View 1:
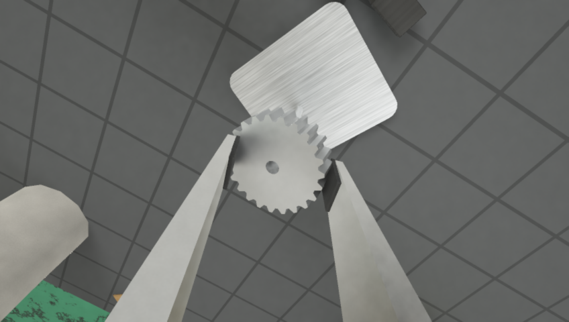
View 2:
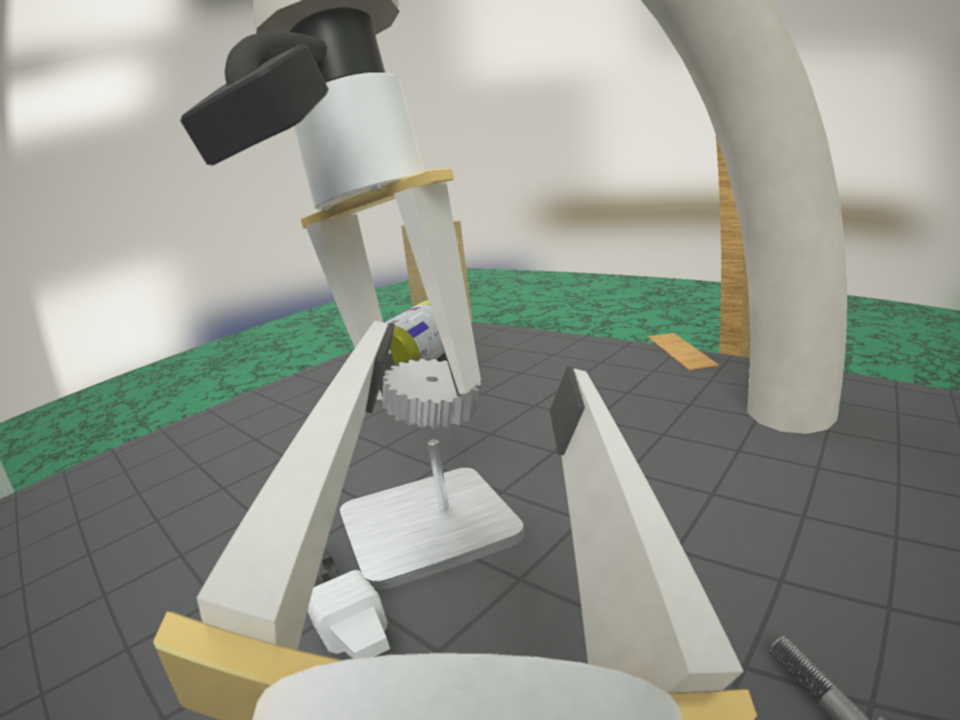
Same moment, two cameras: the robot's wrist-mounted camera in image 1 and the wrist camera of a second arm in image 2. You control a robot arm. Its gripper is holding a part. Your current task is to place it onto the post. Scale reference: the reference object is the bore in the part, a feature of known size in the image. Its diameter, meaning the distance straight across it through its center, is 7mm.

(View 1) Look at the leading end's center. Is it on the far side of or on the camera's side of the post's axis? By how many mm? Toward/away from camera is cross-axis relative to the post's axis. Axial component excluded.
5 mm to the far side

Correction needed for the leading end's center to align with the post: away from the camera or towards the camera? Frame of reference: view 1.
Towards
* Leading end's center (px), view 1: [283, 156]
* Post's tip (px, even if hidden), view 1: [289, 132]
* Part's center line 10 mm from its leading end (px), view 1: [276, 163]
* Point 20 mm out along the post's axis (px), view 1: [284, 146]
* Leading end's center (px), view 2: [430, 403]
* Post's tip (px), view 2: [432, 441]
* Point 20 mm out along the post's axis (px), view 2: [427, 408]
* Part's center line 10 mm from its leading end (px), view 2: [431, 387]
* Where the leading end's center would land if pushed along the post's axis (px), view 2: [435, 437]
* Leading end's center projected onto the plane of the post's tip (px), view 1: [289, 140]

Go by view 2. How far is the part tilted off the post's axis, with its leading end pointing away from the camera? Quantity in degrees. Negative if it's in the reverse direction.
+7

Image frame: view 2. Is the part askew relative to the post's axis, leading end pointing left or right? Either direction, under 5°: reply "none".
Left

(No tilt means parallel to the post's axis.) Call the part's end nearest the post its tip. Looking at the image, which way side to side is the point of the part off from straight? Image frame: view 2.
Left
